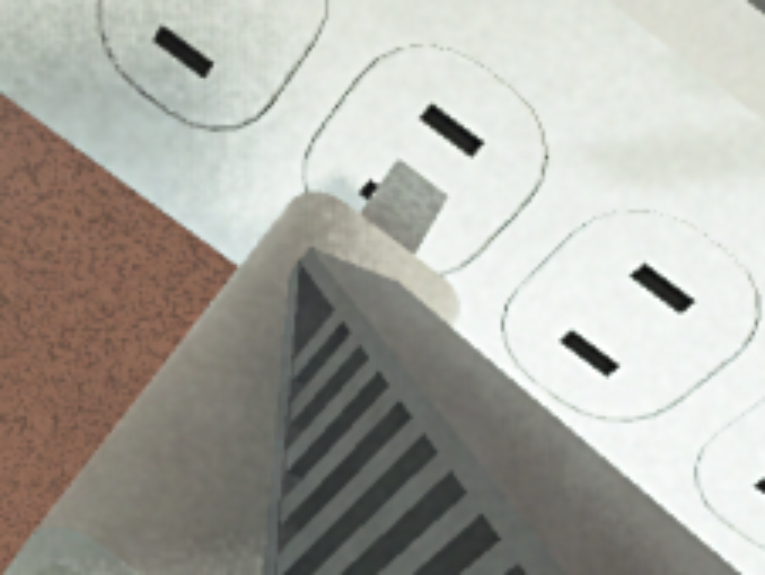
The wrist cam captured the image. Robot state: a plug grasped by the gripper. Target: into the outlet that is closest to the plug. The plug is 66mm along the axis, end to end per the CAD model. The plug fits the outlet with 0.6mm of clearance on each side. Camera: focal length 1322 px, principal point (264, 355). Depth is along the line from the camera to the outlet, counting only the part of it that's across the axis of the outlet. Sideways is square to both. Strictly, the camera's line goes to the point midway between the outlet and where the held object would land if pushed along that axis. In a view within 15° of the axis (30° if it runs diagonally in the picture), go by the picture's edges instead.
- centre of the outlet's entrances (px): (419, 168)
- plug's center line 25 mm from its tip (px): (301, 355)
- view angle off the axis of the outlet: 32 degrees
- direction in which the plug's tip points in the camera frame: [0.37, -0.55, 0.75]
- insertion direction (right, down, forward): [0.35, -0.58, 0.74]
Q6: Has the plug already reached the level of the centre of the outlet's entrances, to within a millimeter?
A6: no
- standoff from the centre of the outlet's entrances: 16.8 mm
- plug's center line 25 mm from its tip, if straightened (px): (306, 364)
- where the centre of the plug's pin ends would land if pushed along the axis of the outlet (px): (429, 146)
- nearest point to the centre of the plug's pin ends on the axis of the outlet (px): (377, 245)
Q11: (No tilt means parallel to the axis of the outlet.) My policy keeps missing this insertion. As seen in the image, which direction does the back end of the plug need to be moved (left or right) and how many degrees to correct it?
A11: Right, 2 degrees
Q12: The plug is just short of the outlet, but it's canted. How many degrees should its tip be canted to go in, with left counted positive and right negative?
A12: +2°
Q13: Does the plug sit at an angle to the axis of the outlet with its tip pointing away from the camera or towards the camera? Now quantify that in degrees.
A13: 1 degree away
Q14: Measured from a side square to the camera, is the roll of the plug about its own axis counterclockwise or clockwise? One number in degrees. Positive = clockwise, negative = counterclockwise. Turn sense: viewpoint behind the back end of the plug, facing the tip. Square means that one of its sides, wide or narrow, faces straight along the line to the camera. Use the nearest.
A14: +6
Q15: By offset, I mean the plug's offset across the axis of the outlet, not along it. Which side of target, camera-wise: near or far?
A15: Near.
